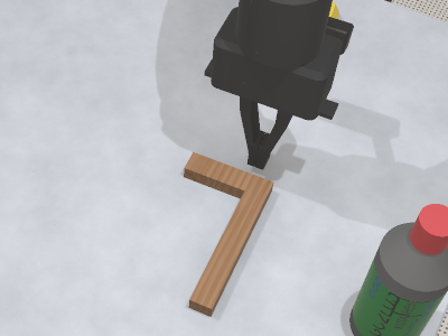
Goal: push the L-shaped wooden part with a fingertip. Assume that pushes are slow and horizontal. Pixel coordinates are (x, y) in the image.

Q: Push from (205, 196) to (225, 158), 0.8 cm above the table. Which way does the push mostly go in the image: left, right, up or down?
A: up

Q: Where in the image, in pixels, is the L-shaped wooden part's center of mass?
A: (228, 222)

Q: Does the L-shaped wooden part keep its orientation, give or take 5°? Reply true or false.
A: false
